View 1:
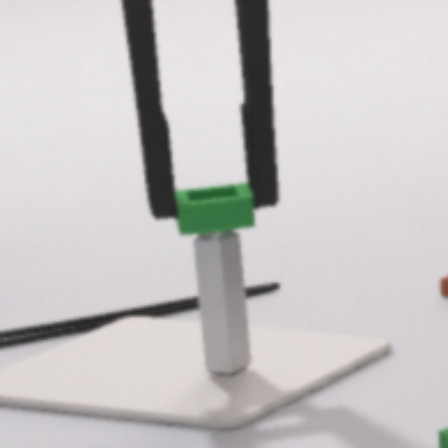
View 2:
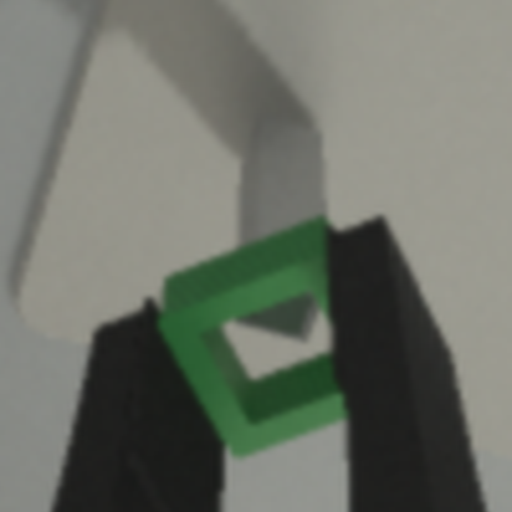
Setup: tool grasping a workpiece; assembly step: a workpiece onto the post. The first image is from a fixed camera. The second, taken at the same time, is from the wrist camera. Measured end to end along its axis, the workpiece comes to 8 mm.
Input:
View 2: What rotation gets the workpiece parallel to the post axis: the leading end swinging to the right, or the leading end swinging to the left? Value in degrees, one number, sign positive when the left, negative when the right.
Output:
0
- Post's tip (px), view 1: (216, 231)
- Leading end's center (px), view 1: (215, 223)
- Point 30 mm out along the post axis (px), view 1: (205, 115)
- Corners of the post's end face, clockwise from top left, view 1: (200, 233), (214, 228), (231, 229), (218, 235)
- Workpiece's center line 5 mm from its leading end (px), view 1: (213, 204)
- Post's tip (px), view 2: (282, 309)
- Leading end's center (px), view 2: (280, 315)
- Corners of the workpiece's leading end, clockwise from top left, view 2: (160, 276), (325, 211), (397, 352), (236, 413)
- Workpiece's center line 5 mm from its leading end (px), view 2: (280, 343)
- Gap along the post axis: 2.2 mm
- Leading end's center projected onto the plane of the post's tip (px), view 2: (279, 303)
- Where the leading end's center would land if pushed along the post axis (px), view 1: (215, 232)
